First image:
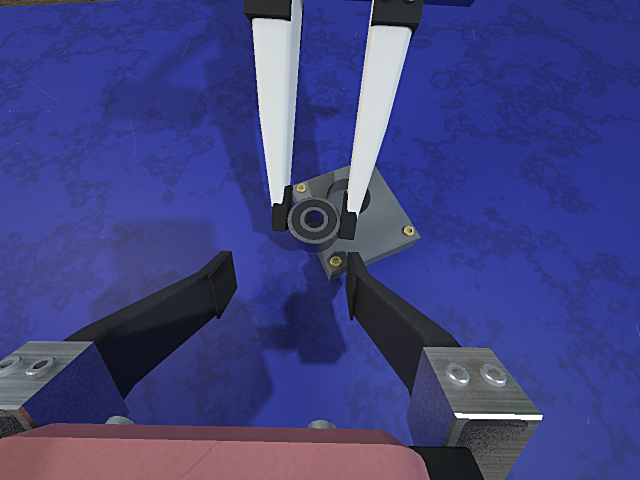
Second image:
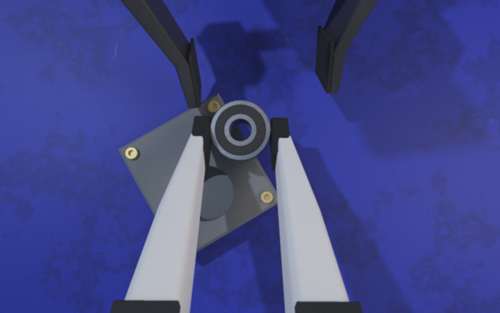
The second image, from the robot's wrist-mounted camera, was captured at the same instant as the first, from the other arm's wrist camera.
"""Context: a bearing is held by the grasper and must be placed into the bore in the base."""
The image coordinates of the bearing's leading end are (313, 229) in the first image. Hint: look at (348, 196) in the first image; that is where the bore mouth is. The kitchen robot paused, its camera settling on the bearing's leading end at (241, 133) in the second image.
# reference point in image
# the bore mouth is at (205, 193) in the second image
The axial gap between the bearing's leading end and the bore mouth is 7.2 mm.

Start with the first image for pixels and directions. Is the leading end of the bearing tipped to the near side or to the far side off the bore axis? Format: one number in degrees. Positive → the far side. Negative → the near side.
-1

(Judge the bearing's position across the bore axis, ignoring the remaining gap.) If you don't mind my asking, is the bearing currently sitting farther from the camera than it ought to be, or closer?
closer

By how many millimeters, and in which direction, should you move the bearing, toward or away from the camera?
27 mm away from the camera

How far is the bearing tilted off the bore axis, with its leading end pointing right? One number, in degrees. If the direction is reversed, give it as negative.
-2

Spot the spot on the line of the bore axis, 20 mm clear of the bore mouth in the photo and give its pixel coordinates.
(352, 176)

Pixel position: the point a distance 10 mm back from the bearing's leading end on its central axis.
(314, 221)

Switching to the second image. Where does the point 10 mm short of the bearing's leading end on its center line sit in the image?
(240, 130)

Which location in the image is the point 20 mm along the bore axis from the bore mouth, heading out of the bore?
(200, 193)

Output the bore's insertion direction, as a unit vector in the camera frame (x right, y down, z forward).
[-0.02, 0.10, 0.99]

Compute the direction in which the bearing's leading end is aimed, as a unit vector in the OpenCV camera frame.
[0.02, 0.07, 1.00]

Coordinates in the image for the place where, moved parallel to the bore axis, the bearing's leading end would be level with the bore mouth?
(241, 136)

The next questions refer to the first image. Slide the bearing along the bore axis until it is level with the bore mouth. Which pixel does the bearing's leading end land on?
(314, 235)
